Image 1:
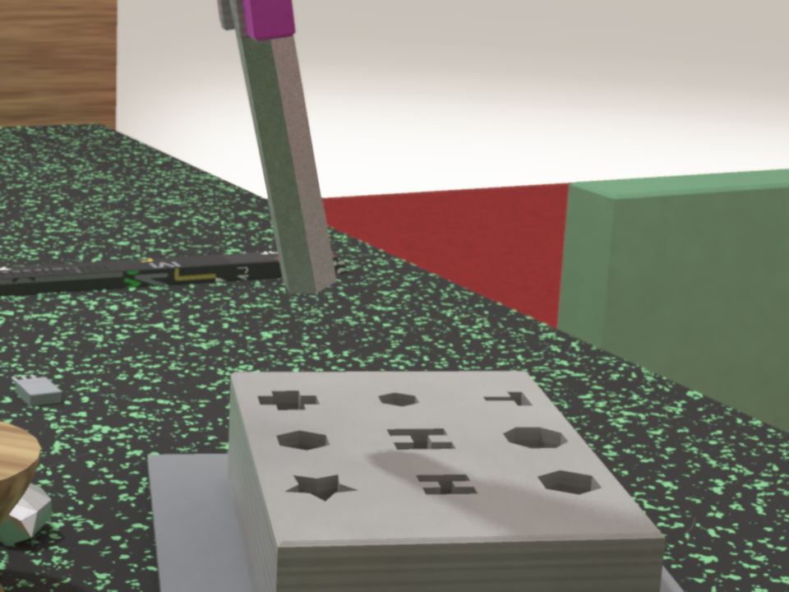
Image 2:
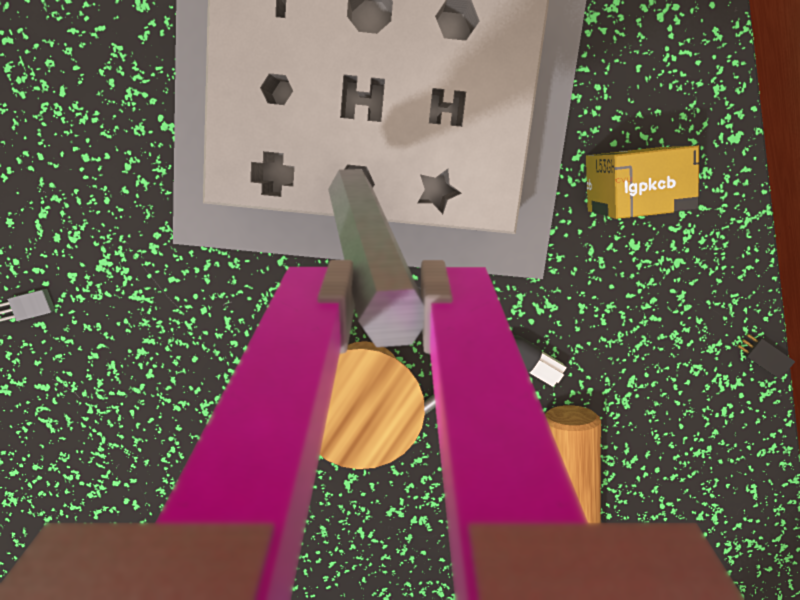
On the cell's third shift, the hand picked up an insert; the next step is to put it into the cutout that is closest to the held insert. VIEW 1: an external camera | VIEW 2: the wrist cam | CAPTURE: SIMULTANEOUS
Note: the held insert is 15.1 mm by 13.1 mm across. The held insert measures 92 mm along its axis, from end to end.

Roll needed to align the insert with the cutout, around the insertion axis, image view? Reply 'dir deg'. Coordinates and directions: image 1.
cw 6
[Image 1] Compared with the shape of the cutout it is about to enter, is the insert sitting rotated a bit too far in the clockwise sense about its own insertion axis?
No
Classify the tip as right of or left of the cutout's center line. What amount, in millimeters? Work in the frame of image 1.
0.0 mm
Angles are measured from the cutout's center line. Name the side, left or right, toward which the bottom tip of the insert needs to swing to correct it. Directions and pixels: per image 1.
left
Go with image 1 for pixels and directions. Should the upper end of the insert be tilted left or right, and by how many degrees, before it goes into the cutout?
Right, 11 degrees
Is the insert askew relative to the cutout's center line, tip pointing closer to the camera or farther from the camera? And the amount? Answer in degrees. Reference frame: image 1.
Farther, 12°
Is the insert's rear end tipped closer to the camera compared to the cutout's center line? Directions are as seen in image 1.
Yes
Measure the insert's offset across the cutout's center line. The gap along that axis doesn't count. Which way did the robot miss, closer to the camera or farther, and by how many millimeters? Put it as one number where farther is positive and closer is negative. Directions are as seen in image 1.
-0.8 mm
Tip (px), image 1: (309, 281)
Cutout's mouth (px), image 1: (303, 440)
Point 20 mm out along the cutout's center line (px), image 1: (305, 371)
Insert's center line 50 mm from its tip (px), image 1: (278, 108)
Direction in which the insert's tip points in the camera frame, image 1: [0.14, 0.88, 0.46]
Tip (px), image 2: (350, 188)
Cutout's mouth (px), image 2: (355, 182)
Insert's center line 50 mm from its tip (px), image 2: (369, 243)
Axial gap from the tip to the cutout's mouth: 45.6 mm
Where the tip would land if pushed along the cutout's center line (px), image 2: (357, 183)
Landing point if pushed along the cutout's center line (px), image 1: (303, 441)
